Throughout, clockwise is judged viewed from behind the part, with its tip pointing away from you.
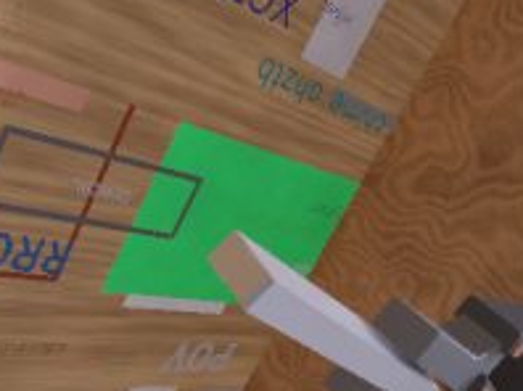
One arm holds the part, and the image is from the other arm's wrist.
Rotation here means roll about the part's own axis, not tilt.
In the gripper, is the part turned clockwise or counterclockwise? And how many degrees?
9° counterclockwise
